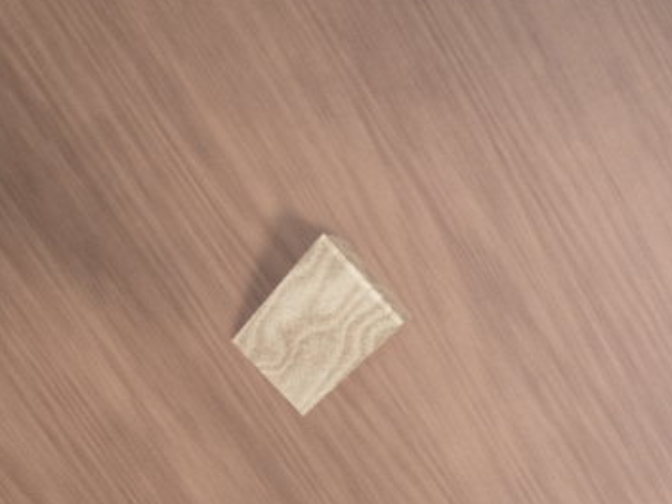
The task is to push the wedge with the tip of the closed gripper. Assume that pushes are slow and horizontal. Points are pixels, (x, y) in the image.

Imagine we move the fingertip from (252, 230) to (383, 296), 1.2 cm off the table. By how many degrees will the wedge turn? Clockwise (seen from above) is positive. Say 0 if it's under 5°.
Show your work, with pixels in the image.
In the image, it goes mostly right.
The center of mass is at (332, 315).
The push's line passes above the center of mass.
Pushing right, above the center of mass, turns it clockwise.
Answer: 51
